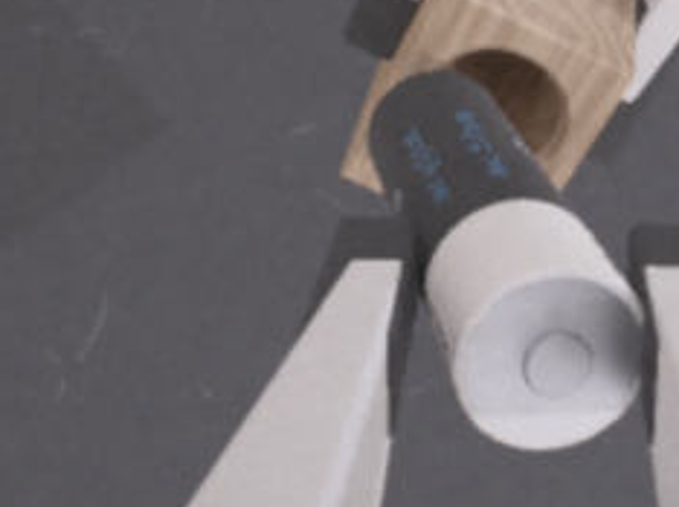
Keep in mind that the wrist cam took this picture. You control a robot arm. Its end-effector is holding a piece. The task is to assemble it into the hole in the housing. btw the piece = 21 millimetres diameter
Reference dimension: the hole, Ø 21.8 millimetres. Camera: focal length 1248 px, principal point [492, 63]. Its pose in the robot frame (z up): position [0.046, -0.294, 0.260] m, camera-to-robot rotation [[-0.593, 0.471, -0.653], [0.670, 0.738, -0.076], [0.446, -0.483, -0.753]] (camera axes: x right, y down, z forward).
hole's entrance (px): [493, 113]
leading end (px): [434, 133]
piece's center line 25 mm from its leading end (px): [466, 195]
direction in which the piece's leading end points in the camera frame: [-0.22, -0.28, 0.93]
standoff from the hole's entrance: 7 mm
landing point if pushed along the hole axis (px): [440, 111]
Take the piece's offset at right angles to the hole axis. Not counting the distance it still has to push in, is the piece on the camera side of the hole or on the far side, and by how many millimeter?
On the far side, 2 mm.
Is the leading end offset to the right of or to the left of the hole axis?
left
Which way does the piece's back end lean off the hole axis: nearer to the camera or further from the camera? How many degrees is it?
16.3° nearer
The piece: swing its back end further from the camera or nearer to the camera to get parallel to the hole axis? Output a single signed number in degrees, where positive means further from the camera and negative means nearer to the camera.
16.3
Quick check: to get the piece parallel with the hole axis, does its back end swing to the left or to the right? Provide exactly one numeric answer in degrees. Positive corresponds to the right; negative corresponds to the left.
-15.4
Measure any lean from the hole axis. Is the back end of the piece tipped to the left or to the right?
right
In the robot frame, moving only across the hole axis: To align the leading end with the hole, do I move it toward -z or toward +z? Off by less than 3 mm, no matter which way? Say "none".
+z
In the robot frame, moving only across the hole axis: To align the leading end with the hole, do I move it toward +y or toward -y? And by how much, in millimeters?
6 mm +y
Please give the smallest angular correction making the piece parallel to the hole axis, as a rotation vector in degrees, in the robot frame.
[-5, 20, -8]
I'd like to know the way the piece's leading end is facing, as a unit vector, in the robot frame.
[-0.61, -0.43, -0.67]
